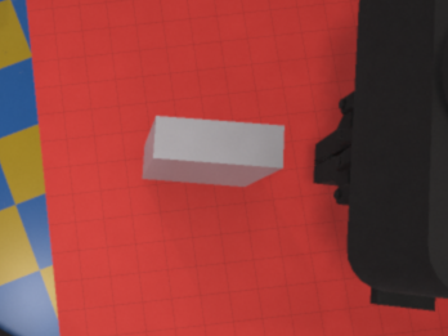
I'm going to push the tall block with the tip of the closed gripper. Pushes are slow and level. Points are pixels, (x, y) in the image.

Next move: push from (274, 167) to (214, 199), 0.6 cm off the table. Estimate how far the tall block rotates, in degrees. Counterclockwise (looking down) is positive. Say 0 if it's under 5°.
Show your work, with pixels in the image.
In the image, it goes mostly left.
The center of mass is at (205, 155). Projected to the push's height, it's at (196, 164).
The push's line passes below the center of mass.
Pushing left, below the center of mass, turns it clockwise.
Answer: -22
